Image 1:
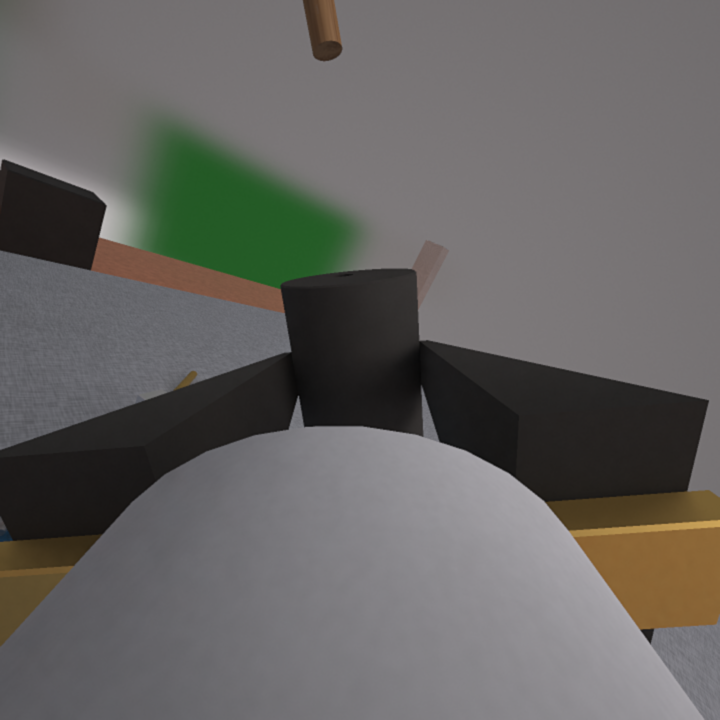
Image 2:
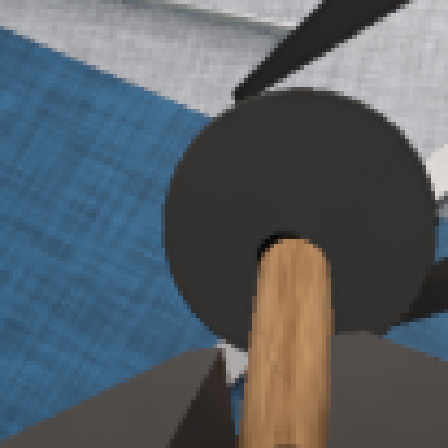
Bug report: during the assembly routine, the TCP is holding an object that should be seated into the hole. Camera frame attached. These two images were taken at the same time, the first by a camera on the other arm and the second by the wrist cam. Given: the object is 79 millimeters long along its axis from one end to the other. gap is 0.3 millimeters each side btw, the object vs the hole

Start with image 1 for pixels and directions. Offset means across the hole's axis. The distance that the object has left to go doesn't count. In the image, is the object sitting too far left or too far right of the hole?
Right
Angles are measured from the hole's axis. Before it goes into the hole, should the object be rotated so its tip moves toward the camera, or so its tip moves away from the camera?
It should be rotated so its tip moves away from the camera.
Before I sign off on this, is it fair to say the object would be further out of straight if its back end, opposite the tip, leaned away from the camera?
Yes
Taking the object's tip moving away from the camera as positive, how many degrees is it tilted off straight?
-6.2°
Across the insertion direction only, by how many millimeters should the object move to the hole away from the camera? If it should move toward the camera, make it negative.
+2 mm
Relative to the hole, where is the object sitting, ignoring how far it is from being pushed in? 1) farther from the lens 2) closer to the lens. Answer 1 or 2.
2
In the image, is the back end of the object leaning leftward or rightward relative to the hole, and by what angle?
Leftward, 5.0°
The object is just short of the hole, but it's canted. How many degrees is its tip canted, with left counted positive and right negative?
-5.0°
